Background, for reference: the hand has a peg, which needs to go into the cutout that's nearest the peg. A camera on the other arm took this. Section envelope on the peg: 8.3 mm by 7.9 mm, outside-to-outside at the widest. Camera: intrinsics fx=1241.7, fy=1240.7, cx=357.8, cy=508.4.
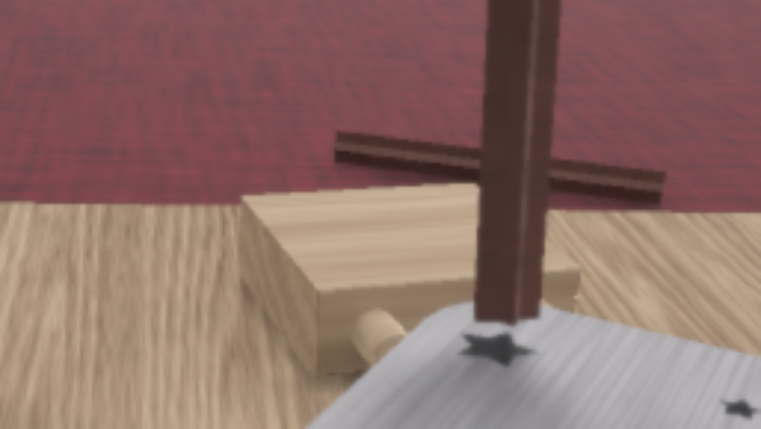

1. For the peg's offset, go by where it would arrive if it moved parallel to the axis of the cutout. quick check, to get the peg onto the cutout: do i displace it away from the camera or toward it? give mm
toward the camera, 1.4 mm
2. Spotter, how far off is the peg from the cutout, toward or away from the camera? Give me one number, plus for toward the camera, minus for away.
-1.4 mm
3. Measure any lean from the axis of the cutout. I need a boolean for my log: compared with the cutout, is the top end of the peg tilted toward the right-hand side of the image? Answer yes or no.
no
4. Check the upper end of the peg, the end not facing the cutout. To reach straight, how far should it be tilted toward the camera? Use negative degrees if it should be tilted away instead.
8°
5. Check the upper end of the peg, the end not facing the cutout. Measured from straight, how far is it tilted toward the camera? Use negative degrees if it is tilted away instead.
-8°
